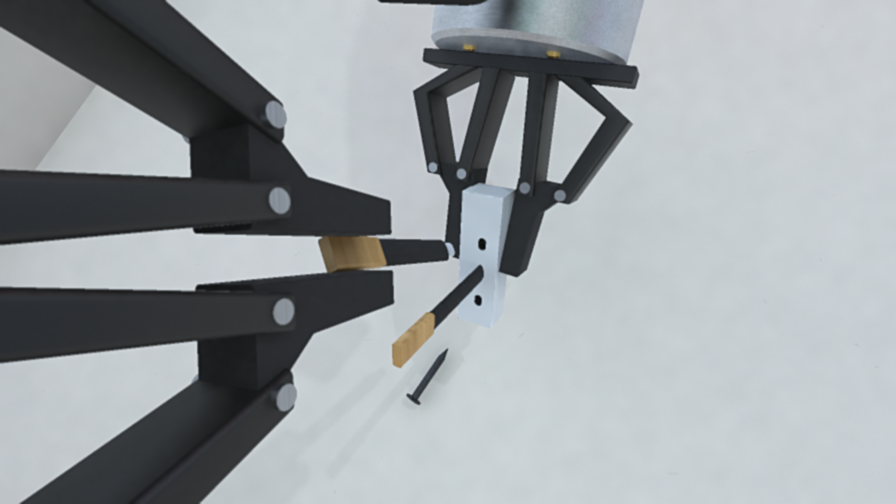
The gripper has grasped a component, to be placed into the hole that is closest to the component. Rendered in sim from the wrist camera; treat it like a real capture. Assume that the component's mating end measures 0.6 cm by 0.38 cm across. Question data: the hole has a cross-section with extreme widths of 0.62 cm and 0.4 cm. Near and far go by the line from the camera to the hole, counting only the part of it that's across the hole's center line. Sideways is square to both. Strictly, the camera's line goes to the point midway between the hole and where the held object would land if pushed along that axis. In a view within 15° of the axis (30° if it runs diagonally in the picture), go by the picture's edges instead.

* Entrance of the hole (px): (482, 244)
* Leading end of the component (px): (449, 250)
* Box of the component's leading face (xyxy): [444, 243, 454, 256]
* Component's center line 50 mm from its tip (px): (381, 252)
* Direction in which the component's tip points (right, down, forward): [0.42, -0.02, 0.91]
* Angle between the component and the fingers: 0°
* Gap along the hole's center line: 1.9 cm
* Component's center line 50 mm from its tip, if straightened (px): (376, 306)
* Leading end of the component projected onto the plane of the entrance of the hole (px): (469, 235)
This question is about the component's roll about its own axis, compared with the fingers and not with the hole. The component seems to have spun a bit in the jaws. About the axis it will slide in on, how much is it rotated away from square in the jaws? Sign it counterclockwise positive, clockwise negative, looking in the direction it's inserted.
19°
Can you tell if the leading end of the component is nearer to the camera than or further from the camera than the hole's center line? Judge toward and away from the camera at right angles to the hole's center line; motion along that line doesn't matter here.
Further
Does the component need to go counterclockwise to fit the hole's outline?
No
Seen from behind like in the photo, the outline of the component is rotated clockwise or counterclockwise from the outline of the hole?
counterclockwise
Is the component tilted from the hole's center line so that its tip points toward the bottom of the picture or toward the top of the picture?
Down
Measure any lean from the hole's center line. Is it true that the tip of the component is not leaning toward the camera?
Yes
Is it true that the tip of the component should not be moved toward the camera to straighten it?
No
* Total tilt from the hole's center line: 21°
